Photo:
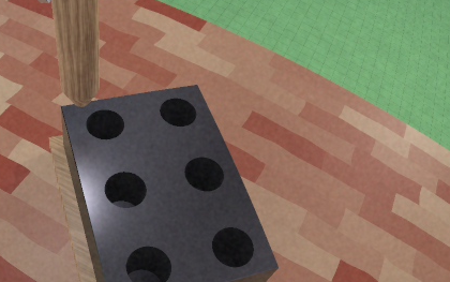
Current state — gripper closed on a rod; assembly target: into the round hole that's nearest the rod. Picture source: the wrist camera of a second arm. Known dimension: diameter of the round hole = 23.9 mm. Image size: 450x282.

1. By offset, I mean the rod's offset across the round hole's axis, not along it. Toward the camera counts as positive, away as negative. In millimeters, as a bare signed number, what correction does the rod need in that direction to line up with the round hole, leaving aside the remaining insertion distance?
1
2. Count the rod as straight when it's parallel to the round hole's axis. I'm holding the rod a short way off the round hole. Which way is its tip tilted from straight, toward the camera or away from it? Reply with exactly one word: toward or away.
away
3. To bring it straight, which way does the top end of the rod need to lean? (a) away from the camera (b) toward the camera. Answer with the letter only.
a
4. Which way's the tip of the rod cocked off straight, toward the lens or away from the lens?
Away
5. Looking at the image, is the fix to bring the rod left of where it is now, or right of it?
The fix is to bring it right.
